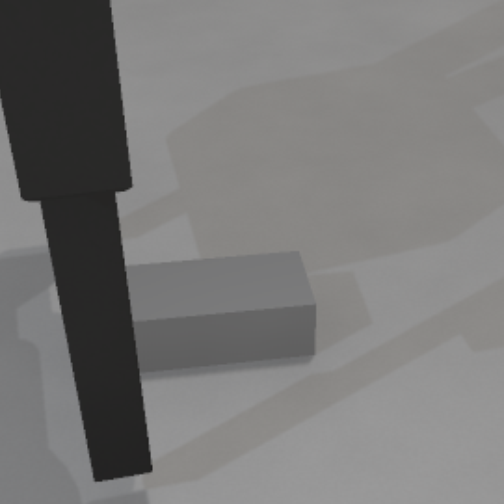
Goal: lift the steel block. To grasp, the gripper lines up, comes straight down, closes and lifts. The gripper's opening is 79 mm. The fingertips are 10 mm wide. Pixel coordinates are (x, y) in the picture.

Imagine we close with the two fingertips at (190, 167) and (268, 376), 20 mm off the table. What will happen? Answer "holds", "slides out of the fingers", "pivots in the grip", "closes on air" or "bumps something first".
closes on air
